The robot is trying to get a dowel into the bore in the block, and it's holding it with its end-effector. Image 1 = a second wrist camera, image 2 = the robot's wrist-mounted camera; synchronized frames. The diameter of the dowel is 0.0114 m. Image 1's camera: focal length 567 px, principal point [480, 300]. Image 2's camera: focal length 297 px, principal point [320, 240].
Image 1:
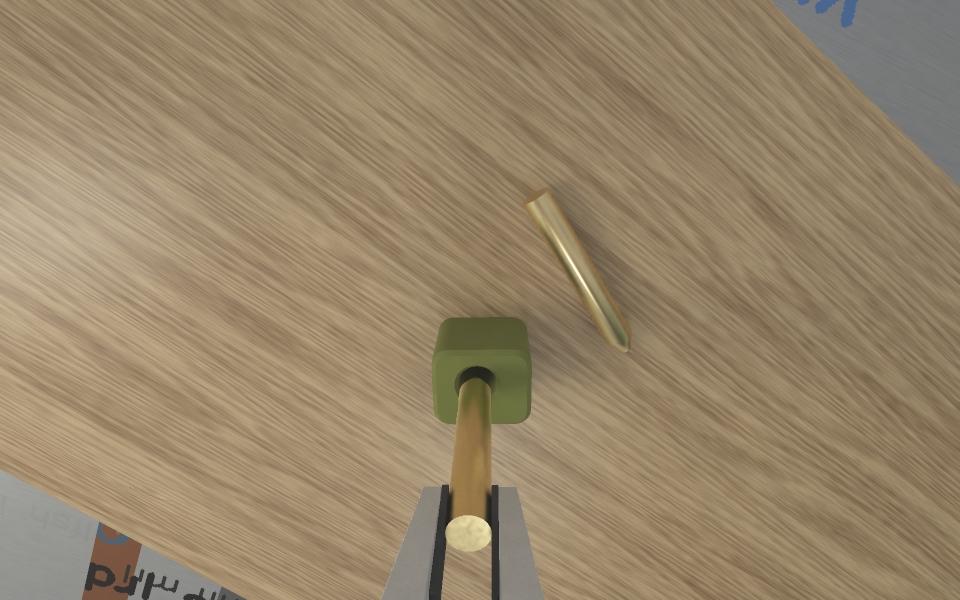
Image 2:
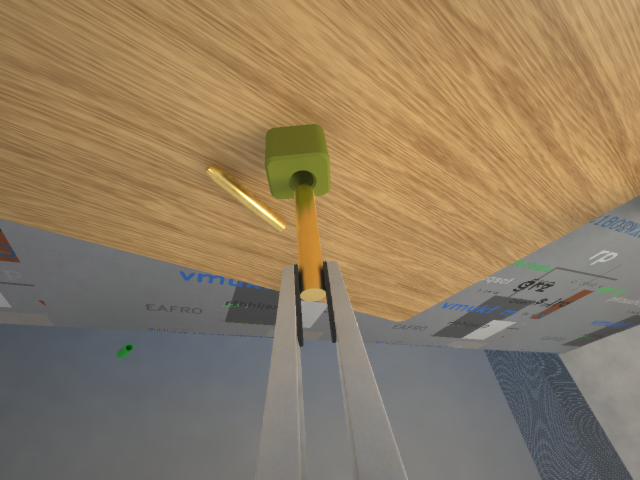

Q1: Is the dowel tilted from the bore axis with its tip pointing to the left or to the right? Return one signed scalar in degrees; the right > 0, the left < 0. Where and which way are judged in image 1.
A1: 0
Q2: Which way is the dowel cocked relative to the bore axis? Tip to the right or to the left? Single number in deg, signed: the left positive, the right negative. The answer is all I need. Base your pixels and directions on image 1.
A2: 0
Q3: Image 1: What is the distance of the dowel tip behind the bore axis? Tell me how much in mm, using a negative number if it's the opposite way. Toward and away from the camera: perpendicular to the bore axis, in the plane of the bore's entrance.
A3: -1.5
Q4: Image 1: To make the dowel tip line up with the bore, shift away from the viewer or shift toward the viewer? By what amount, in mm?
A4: away, 1.5 mm
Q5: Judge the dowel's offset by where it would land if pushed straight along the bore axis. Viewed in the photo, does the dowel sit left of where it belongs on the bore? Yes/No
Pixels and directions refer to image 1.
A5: Yes
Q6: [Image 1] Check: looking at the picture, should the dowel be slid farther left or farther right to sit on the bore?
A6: Farther right
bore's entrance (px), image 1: [477, 385]
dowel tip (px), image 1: [475, 383]
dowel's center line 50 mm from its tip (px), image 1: [471, 472]
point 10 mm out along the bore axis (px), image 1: [476, 399]
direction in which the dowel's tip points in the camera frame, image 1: [0.02, -0.36, 0.93]
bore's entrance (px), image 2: [302, 181]
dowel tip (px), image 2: [303, 185]
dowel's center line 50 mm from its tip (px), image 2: [309, 252]
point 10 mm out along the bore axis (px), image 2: [303, 193]
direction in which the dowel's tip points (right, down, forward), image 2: [-0.09, -0.77, 0.64]
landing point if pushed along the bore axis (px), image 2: [303, 183]
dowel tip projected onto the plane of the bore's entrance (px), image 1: [475, 381]
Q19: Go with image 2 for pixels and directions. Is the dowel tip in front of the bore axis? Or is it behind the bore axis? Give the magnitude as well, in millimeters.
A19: behind, 1.6 mm
